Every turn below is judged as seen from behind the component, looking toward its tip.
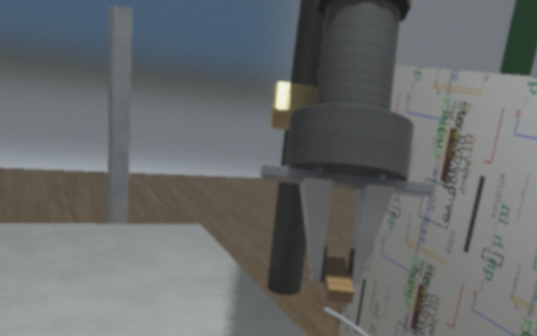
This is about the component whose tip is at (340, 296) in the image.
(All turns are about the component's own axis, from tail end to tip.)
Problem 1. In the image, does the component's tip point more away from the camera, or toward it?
Toward
